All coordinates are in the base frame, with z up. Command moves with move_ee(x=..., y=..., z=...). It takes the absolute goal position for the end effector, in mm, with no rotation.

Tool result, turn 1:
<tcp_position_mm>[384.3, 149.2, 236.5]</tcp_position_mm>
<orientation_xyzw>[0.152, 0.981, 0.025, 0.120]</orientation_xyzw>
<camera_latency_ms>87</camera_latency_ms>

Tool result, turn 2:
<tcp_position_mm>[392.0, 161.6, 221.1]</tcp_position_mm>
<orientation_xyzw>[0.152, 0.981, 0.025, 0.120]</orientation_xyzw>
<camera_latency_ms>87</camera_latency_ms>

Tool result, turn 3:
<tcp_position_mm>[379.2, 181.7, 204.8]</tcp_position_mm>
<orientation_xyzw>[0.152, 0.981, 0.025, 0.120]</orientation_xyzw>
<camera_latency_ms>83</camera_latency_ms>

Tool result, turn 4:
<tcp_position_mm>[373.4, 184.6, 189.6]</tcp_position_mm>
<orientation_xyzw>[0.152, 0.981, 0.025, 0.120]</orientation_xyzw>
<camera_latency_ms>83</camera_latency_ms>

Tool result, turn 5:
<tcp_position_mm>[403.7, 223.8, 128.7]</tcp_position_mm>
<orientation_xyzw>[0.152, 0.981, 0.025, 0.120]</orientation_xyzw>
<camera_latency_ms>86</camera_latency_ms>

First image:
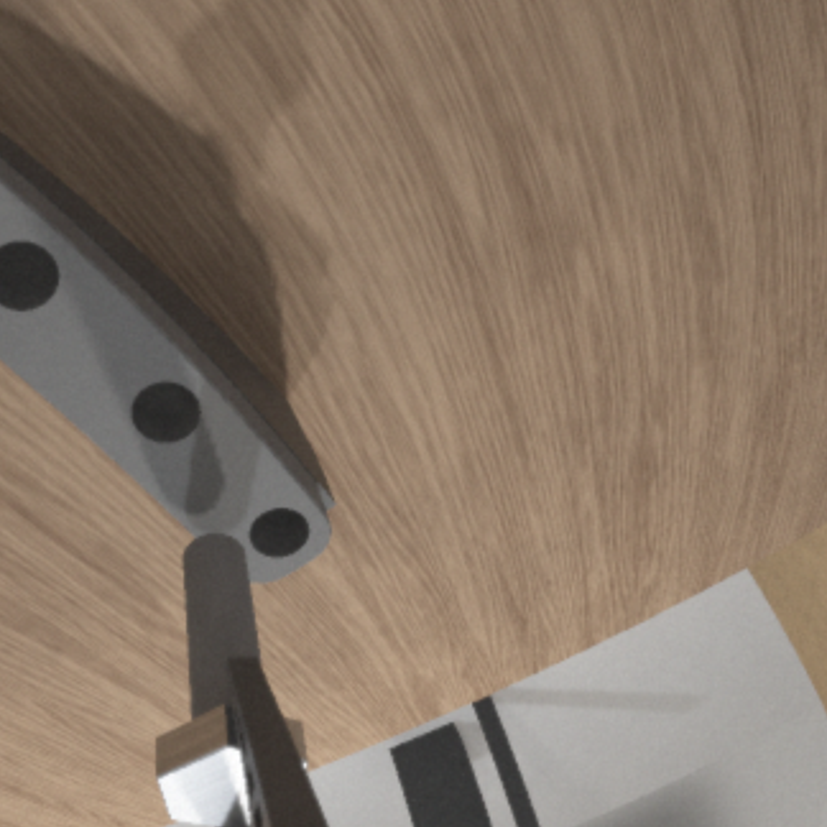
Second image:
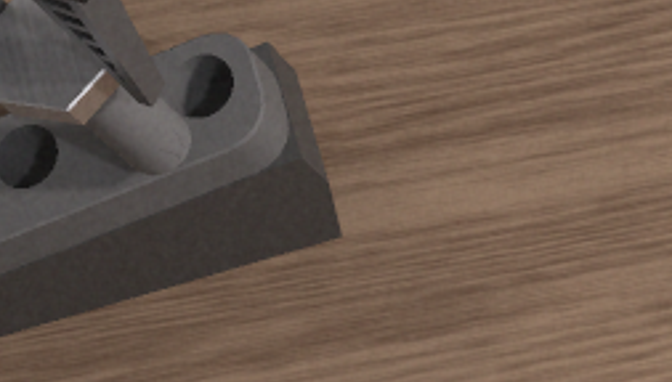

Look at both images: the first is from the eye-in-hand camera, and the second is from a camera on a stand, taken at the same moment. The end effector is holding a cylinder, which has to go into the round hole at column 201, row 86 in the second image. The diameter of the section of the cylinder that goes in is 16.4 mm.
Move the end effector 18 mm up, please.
move_ee(x=403.7, y=223.8, z=146.7)
